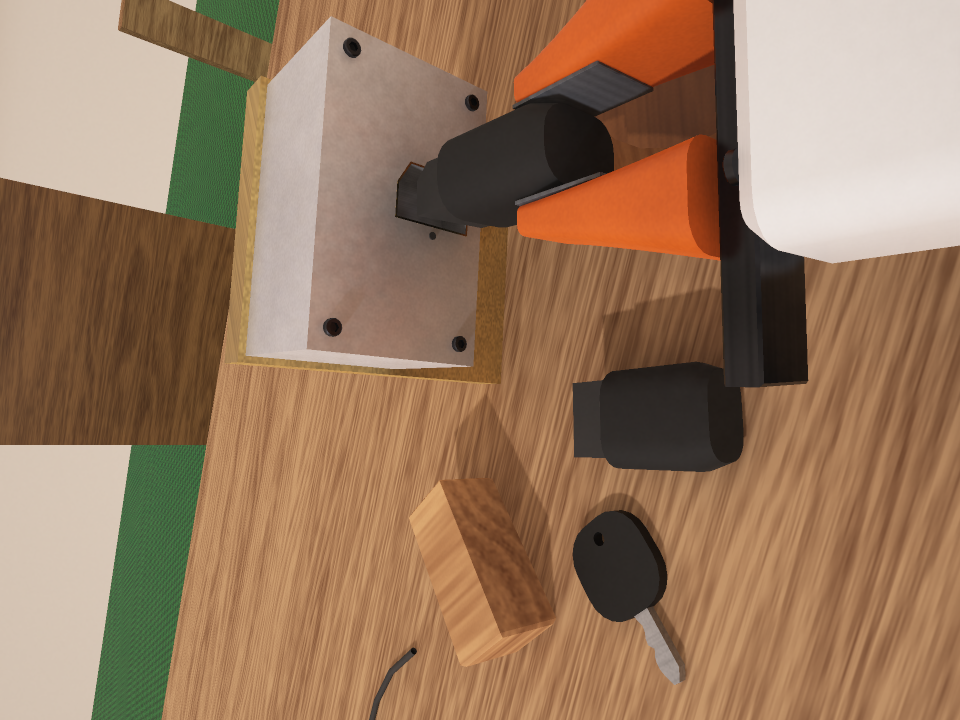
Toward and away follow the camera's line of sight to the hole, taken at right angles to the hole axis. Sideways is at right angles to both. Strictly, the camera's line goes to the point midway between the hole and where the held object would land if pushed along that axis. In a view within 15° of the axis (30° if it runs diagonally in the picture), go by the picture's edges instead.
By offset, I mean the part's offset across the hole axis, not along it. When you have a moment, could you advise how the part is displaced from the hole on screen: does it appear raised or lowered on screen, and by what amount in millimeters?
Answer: Lowered, 0.7 mm

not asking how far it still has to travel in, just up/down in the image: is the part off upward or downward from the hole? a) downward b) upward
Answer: a

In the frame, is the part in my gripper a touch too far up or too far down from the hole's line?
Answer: down

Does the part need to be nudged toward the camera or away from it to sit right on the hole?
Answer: Toward it

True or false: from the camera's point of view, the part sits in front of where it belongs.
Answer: False

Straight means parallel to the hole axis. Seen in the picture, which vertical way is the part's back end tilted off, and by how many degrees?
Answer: Down, 2°

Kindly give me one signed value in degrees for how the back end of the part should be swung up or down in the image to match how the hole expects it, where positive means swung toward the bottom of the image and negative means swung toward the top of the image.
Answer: -2°

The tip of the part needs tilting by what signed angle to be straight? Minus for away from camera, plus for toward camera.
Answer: -2°

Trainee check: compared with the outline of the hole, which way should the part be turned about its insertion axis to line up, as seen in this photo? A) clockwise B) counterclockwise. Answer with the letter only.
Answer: A
